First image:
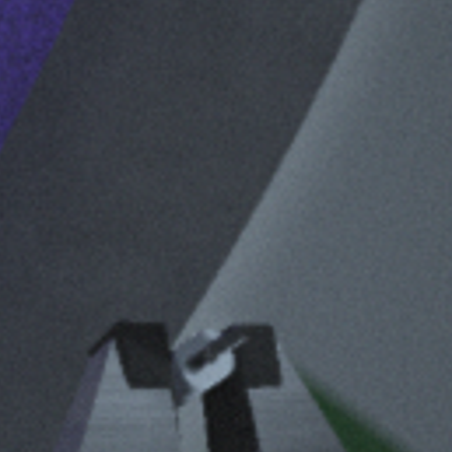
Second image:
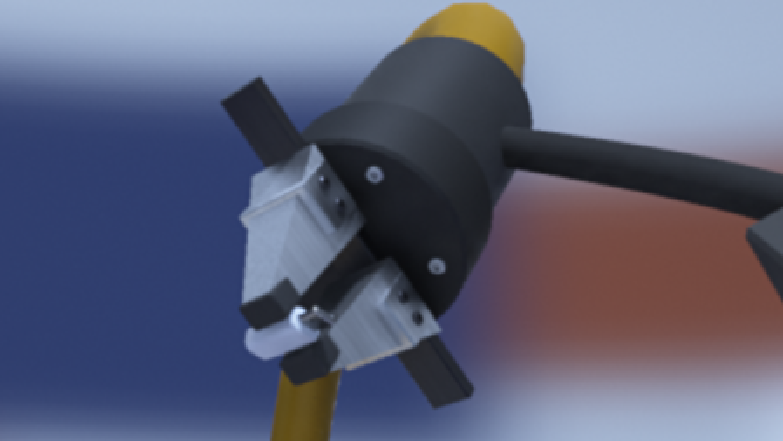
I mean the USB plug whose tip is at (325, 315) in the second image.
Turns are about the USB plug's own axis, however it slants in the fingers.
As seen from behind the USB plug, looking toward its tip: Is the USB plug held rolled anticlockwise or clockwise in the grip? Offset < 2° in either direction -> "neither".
Clockwise
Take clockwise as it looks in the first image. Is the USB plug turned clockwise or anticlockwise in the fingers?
Anticlockwise
